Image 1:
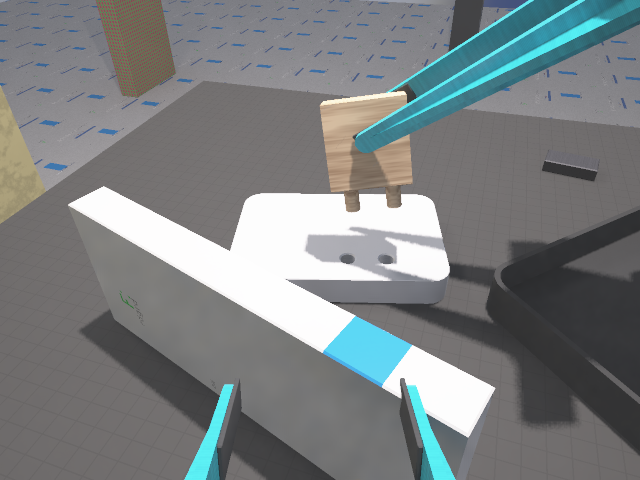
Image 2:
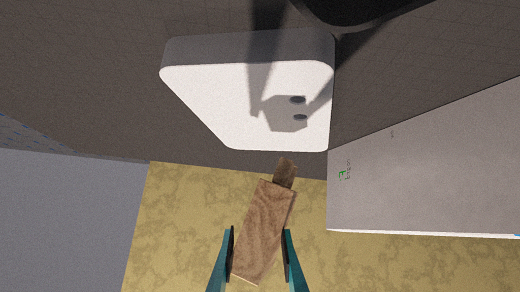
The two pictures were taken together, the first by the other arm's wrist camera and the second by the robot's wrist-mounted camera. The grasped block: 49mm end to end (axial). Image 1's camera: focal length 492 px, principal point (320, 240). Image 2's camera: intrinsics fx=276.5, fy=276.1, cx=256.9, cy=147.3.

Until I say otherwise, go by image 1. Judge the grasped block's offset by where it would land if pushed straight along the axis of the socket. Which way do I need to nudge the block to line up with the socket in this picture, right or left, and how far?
Left, 2 mm
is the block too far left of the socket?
no
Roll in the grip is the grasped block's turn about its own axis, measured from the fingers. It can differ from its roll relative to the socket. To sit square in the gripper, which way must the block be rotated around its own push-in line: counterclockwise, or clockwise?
It must be rotated clockwise, by 13 degrees.
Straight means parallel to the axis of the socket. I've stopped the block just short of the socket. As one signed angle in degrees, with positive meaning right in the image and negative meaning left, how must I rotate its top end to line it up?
8°
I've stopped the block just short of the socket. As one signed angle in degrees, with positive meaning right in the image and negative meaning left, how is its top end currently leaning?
-8°
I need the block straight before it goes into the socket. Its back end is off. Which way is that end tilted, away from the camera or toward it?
Away from the camera.
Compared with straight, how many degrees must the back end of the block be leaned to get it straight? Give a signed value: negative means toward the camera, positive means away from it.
-16°
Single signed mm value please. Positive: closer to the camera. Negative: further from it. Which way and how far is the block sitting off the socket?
-3
